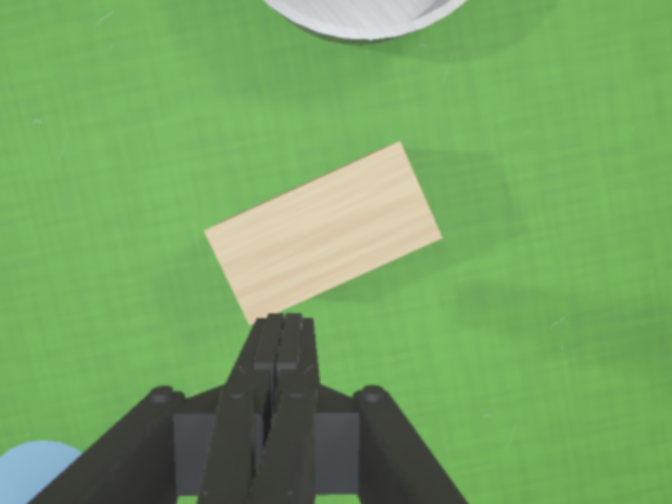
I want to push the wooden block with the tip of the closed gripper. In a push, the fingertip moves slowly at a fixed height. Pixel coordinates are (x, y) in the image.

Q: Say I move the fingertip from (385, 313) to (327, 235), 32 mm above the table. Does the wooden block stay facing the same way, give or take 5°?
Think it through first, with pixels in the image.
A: In the image, it goes mostly up.
The center of mass is at (323, 226).
The push's line passes through the center of mass.
Pushing up, through the center of mass, slides it with almost no turn.
Answer: Yes.
